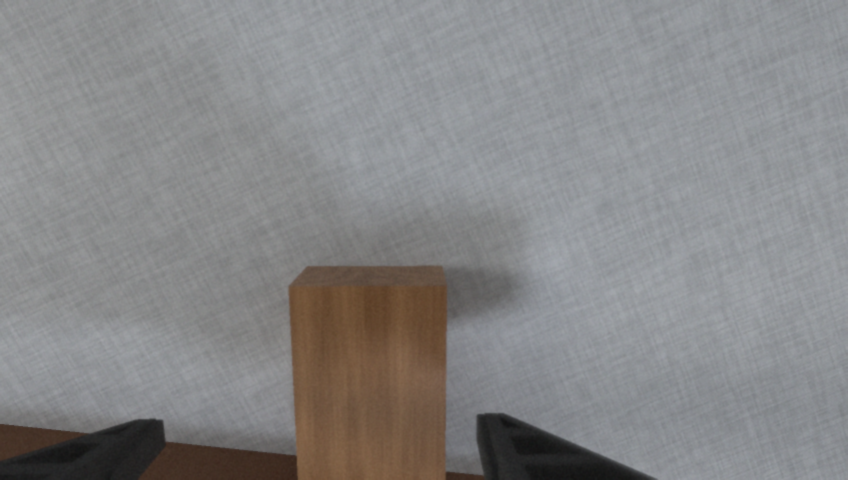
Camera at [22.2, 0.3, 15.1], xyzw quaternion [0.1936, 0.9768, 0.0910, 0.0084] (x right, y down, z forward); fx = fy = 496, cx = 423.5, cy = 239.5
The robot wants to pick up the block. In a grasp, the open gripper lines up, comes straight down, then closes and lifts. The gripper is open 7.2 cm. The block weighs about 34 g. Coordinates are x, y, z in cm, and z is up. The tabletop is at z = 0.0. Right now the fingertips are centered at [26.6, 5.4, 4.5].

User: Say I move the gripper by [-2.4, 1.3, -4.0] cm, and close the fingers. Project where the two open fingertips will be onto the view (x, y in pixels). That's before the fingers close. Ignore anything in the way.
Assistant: [317, 367] and [546, 363]

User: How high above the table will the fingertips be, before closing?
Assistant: 0.5 cm

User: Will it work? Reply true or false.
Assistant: false
